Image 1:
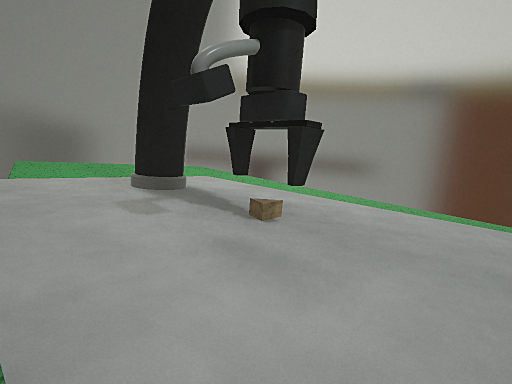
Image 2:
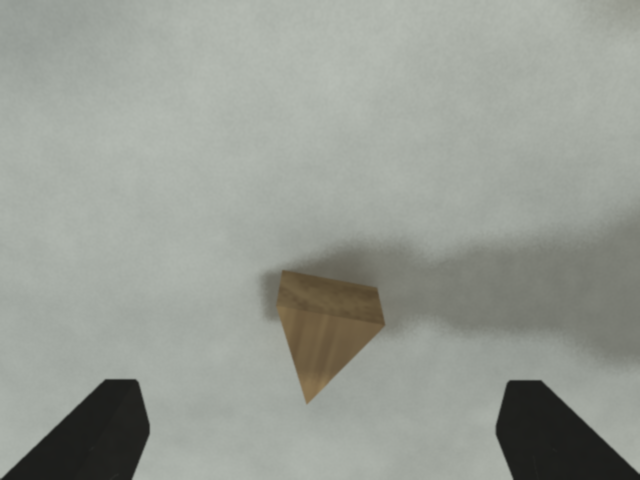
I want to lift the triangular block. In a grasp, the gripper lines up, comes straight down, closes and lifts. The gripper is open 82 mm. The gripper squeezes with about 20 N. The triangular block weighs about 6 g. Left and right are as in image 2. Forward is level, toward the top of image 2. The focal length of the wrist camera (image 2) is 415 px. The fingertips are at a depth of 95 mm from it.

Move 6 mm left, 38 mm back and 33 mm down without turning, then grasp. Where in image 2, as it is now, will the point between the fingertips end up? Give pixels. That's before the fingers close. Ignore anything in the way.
(305, 408)

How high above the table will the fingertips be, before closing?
9 mm

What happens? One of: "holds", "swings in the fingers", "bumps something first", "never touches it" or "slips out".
never touches it
